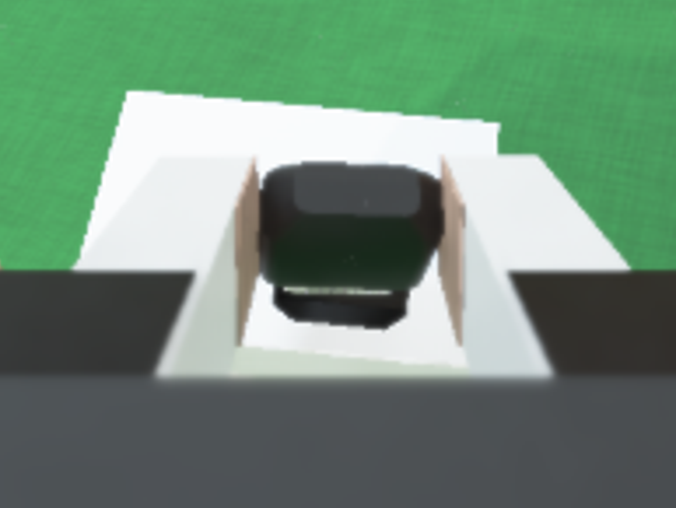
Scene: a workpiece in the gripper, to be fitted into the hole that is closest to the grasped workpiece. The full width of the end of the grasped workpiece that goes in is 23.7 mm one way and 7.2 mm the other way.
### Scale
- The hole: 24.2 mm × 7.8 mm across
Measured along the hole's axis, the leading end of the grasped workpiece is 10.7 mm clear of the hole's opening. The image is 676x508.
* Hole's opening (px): (339, 304)
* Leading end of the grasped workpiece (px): (337, 272)
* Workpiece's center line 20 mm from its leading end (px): (347, 227)
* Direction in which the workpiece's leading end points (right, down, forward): [-0.08, 0.51, 0.86]
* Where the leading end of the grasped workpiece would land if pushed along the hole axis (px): (337, 298)
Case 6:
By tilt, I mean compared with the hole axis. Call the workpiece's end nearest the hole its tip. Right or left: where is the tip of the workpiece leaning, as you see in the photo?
left
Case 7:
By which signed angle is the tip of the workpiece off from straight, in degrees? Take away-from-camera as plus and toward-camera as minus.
+5.6°
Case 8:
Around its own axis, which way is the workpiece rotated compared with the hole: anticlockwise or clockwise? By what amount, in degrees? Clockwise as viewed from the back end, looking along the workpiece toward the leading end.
5.8° anticlockwise
